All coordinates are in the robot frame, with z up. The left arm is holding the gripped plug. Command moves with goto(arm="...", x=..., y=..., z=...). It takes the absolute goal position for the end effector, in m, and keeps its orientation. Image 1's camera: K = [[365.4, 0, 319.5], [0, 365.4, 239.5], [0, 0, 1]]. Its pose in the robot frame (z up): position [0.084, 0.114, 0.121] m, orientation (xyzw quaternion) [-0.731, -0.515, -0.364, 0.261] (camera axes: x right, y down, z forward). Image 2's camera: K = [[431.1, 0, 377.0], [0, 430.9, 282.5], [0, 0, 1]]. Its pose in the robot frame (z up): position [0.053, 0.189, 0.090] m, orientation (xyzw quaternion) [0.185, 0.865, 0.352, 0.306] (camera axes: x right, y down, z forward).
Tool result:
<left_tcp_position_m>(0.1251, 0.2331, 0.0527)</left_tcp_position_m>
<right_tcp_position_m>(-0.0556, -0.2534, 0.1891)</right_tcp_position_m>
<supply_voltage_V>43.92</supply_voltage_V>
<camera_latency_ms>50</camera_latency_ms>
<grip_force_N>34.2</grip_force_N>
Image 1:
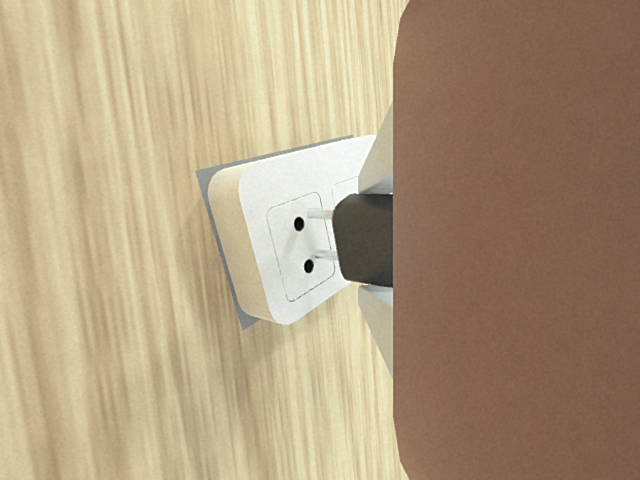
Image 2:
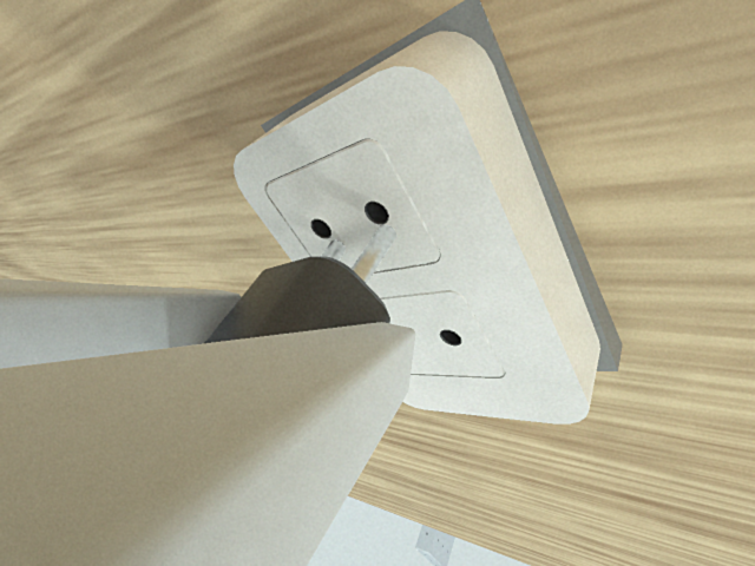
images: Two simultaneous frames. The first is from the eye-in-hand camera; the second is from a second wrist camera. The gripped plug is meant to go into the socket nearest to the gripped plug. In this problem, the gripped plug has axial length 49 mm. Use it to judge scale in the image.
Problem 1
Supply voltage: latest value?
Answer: 43.92 V

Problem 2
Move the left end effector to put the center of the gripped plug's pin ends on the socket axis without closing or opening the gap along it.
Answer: goto(arm="left", x=0.1289, y=0.2291, z=0.0523)
